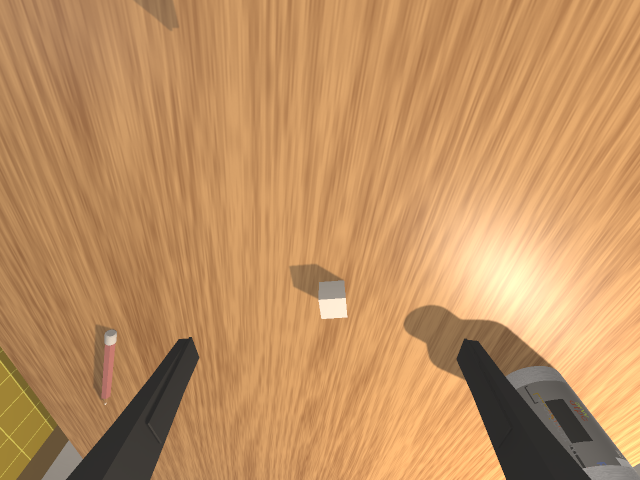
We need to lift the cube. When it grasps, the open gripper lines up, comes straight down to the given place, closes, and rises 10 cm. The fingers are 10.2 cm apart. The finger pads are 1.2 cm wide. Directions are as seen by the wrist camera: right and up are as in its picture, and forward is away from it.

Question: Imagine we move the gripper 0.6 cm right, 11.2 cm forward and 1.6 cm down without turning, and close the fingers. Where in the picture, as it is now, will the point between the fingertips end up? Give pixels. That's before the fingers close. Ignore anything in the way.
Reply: (331, 313)

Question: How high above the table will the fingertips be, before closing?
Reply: 1.7 cm

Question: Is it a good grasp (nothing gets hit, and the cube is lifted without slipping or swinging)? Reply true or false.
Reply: true
